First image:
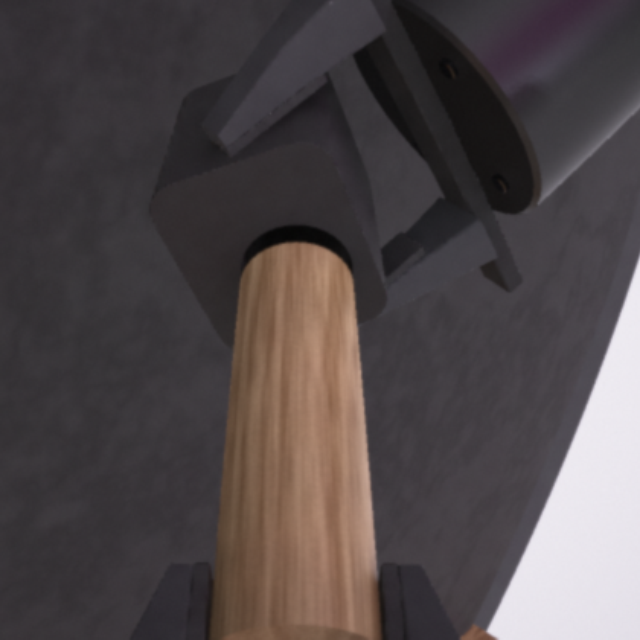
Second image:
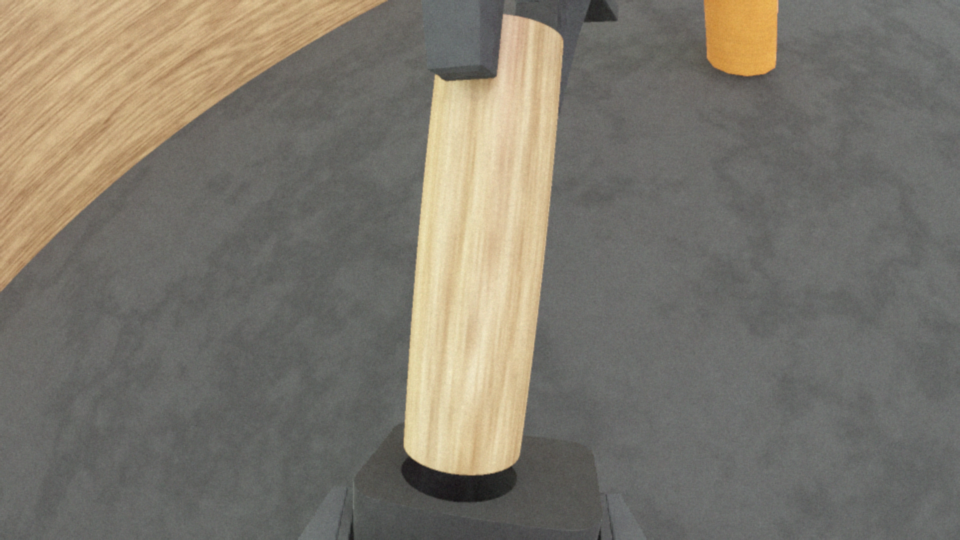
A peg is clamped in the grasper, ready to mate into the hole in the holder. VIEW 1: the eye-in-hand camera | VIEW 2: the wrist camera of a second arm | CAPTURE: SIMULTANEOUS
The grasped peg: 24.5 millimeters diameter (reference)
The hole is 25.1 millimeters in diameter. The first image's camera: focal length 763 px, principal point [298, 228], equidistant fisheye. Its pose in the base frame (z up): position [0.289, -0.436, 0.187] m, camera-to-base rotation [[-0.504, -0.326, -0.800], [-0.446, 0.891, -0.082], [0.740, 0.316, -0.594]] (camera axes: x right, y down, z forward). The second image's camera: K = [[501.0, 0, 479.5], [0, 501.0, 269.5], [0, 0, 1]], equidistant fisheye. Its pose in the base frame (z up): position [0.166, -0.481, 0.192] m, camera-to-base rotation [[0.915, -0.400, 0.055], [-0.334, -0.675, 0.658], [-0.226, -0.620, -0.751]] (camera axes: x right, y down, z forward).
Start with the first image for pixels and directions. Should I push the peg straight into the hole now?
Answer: Yes. It's lined up and straight, so guide it straight in.
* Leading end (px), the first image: [296, 288]
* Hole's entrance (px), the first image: [296, 271]
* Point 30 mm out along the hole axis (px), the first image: [296, 365]
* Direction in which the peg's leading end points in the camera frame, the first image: [0.00, -0.56, 0.83]
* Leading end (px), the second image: [461, 446]
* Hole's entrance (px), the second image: [459, 471]
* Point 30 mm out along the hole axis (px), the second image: [472, 339]
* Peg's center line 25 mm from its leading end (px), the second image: [472, 333]
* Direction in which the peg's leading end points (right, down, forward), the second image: [-0.10, 0.99, 0.10]
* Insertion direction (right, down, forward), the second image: [-0.10, 0.99, 0.10]
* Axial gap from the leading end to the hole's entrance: 6.3 mm
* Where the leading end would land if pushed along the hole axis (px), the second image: [459, 471]
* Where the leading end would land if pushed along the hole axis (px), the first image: [296, 271]
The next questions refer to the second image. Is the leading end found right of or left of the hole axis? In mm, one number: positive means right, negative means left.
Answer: 0.0
